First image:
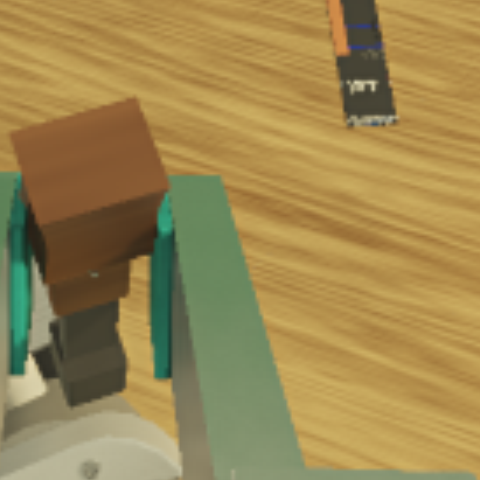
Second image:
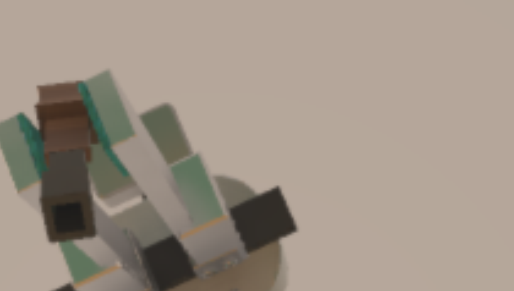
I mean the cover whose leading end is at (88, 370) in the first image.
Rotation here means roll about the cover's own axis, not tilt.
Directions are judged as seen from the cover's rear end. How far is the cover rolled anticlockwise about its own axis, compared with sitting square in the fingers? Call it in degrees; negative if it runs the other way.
18.3
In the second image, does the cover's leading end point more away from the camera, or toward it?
Toward
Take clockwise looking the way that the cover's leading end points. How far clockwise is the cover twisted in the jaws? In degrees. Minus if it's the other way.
-18.3
